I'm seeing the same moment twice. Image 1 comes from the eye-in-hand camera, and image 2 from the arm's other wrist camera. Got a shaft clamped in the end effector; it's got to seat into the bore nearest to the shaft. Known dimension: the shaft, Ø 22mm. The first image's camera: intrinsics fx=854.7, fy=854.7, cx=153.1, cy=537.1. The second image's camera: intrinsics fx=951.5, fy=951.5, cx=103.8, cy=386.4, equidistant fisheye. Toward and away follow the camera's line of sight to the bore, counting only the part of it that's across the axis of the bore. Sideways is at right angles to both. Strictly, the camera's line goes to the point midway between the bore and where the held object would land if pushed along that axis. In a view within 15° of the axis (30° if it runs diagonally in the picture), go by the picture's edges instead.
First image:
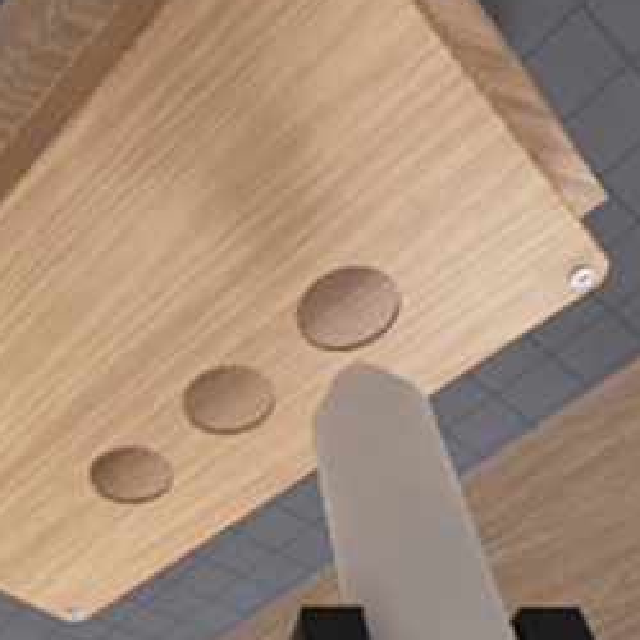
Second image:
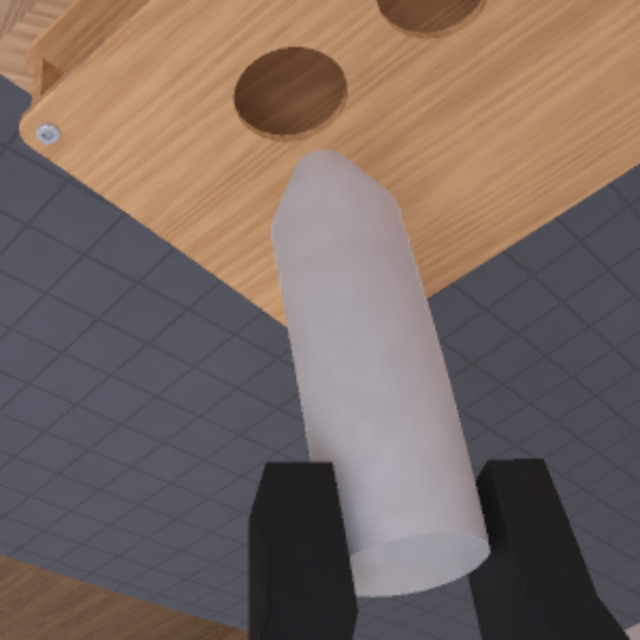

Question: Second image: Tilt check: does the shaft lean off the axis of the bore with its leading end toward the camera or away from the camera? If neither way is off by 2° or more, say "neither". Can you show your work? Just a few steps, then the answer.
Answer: Leading end at (321,169)
50 mm back along its center line: (380,417)
If it were straight, that would be at (382,397)
The difference has a component of 20.1 px away from the camera
At about 4.08 px/mm, that's 20.1 / 4.08 = 4.9 mm
Its tail end leans asin(4.9 / 50) = 6° that way, so its leading end points toward the camera
Final answer: toward
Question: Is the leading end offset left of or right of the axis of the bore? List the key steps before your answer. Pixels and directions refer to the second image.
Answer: Leading end at (321,169), bore at (291,96)
Gap along the axis ≈ 22.8 mm
Pushed straight in, it lands at (299,96)
Its miss has a component of 7.6 px right
Scale that way ≈ 5.18 px/mm
Offset = 7.6 / 5.18 = 1.5 mm
Final answer: right
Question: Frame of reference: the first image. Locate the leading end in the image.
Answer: (358,382)
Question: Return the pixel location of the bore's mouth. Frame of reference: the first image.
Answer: (348,311)
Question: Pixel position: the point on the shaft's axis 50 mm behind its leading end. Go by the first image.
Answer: (411,571)
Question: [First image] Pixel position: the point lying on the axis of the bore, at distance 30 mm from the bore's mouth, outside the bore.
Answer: (372,407)
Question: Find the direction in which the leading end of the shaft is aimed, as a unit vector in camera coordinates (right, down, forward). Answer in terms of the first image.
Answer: [0.00, -0.72, 0.70]
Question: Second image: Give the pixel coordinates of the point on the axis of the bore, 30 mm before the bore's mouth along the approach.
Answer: (320,196)
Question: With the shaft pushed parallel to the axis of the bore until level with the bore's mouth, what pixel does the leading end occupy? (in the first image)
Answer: (340,310)
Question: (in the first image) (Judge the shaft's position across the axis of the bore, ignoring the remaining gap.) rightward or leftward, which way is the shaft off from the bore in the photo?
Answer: leftward
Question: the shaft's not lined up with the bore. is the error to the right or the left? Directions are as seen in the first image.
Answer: to the left
